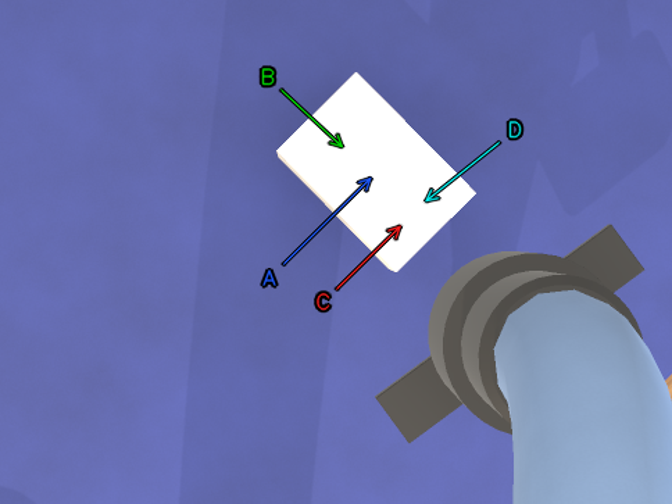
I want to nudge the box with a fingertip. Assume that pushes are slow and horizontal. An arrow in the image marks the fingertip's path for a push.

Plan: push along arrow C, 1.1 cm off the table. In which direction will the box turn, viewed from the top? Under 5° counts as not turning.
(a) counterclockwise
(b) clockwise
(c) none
a
